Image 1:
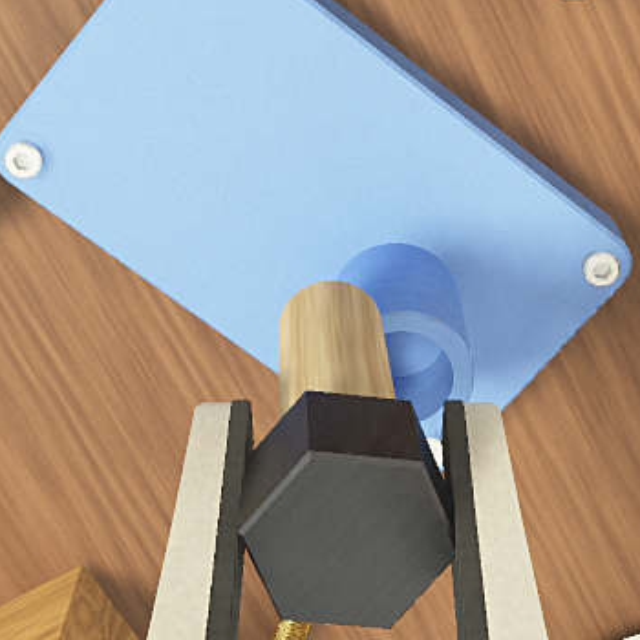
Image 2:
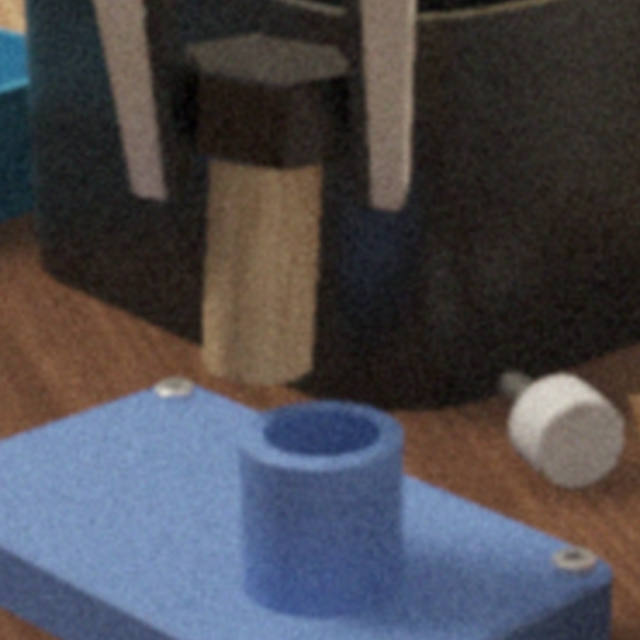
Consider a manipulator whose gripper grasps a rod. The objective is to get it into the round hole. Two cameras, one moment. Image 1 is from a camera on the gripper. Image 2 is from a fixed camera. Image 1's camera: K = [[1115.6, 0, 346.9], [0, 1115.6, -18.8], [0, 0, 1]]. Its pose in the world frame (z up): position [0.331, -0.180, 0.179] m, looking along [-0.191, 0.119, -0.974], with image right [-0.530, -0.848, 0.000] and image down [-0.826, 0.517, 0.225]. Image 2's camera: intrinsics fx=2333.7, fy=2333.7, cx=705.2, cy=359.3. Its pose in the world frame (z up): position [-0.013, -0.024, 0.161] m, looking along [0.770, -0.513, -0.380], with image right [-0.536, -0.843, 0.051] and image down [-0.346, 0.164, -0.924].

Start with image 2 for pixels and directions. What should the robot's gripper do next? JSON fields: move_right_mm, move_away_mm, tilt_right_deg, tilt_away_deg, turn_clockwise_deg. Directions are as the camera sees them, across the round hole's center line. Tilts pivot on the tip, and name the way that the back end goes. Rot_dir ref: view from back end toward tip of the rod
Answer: {"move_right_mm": 8.3, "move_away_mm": -12.7, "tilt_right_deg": -4, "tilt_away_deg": 1, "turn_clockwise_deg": 0}
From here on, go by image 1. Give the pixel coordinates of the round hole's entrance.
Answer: (401, 378)
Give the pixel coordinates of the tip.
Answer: (330, 327)
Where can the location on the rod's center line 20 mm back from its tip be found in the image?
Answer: (338, 413)
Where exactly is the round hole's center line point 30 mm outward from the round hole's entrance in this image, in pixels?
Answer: (412, 521)
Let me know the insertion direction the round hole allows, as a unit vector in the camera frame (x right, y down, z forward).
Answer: [0.00, -0.23, 0.97]
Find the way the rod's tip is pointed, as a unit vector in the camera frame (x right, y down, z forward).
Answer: [-0.06, -0.23, 0.97]
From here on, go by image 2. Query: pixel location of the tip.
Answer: (257, 362)
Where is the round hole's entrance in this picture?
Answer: (321, 432)
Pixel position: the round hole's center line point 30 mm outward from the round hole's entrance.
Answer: (318, 217)
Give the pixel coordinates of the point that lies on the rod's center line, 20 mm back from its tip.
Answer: (263, 223)
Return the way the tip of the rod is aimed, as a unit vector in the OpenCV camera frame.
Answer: [-0.12, 0.92, 0.38]
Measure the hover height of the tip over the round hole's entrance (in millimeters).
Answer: 5
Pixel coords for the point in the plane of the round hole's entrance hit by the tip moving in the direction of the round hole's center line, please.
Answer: (257, 395)
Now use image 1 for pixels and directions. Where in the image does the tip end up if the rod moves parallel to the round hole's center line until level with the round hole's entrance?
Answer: (330, 309)
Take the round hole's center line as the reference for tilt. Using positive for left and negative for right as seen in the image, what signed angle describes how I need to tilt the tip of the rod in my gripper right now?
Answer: -4°
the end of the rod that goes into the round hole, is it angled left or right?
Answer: left
